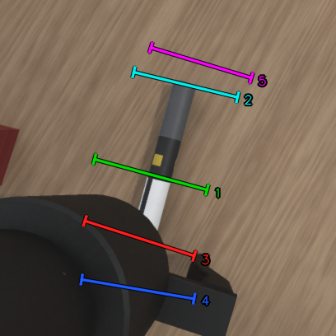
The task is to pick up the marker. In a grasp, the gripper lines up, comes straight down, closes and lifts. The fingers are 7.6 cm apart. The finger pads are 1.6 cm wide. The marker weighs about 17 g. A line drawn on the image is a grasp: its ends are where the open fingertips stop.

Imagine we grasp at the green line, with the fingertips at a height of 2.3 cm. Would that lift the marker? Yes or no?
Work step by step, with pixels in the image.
Open fingertips: (94, 159) and (207, 189)
Way in: clear.
Between the pads: nothing. They close 0.7 cm short of it.
Answer: No
